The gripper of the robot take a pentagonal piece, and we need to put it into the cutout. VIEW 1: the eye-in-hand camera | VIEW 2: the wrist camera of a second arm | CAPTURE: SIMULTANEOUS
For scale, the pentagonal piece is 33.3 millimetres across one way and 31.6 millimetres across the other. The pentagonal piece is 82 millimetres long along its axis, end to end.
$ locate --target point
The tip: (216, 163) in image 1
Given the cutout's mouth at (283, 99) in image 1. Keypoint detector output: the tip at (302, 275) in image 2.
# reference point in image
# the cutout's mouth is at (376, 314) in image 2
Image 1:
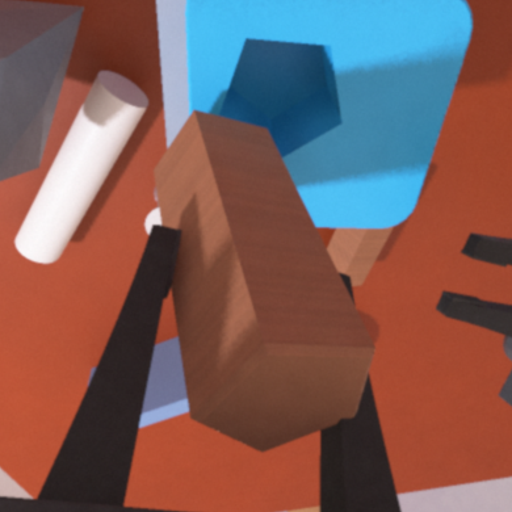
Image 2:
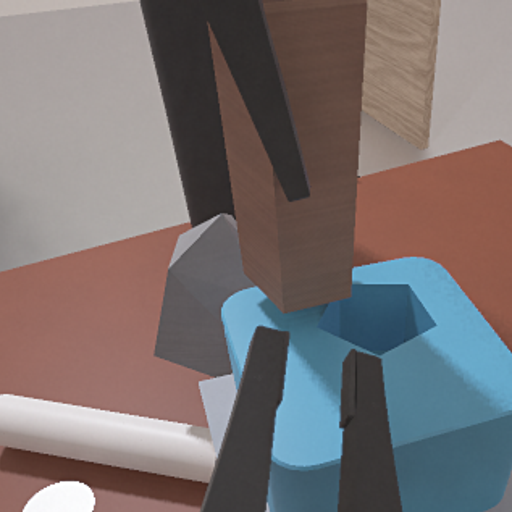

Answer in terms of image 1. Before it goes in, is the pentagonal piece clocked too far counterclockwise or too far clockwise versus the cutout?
clockwise

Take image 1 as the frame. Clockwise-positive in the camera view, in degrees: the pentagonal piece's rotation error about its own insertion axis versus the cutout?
16°

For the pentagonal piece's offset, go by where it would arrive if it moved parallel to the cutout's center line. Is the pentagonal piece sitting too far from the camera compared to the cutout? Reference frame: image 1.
Yes

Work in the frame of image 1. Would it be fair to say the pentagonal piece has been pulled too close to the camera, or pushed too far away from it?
pushed

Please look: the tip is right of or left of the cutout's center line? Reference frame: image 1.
Left

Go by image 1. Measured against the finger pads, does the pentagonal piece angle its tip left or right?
Left

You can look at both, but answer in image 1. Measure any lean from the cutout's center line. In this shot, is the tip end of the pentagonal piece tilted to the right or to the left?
It's tilted to the left.

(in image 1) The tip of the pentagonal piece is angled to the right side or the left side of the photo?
It is angled to the left side.

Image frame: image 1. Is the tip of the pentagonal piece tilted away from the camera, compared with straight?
No

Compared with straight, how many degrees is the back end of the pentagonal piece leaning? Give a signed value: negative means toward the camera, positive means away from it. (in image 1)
+2°
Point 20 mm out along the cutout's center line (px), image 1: (290, 133)
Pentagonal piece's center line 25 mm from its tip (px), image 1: (232, 214)
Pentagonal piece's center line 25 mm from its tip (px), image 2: (300, 208)
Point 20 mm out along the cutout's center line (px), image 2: (377, 256)
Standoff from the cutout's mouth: 6 mm
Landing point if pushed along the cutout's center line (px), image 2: (303, 290)
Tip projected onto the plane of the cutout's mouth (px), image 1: (216, 153)

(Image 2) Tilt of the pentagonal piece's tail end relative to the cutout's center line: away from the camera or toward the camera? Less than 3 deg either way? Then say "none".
Toward

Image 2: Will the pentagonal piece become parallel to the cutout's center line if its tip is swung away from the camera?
No

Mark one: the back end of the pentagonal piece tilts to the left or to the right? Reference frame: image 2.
right

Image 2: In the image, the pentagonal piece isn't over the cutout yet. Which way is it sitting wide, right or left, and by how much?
Left, 22 mm

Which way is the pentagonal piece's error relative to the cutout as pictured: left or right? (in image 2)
Left
